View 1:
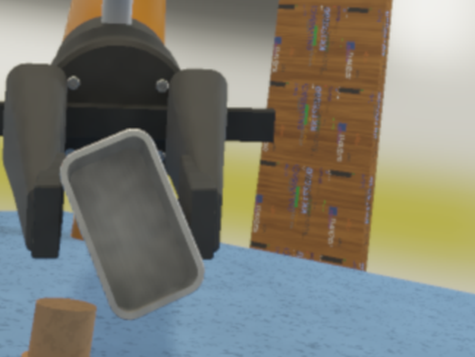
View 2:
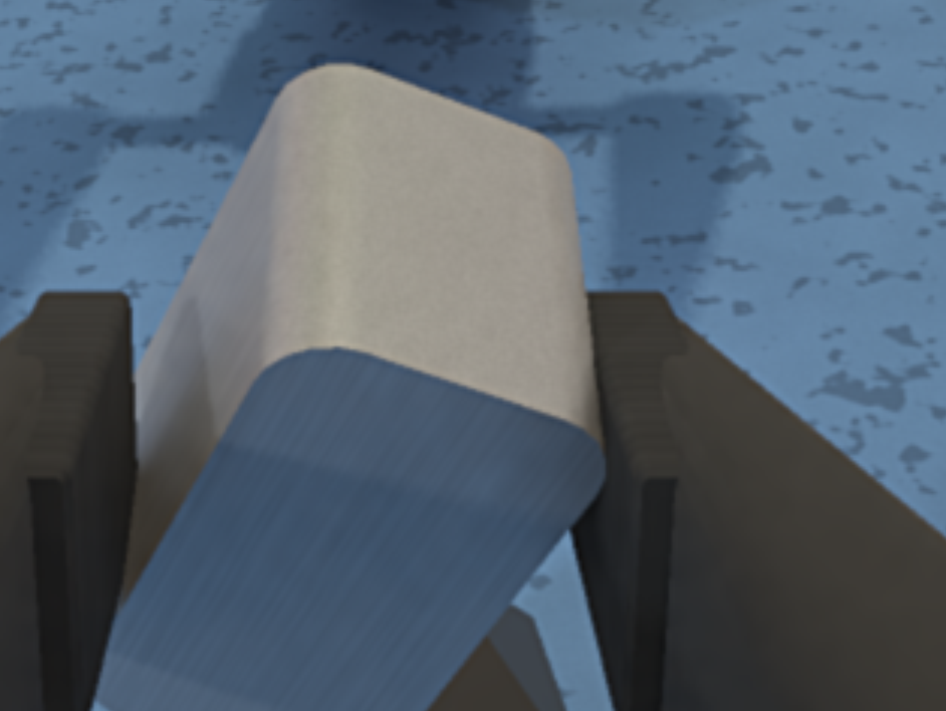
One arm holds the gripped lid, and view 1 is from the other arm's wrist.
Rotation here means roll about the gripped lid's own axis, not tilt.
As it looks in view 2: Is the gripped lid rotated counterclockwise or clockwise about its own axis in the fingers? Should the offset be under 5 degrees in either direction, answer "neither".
Clockwise
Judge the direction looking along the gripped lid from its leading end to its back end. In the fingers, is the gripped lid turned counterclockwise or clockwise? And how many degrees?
24 degrees counterclockwise
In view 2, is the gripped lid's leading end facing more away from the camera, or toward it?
Away
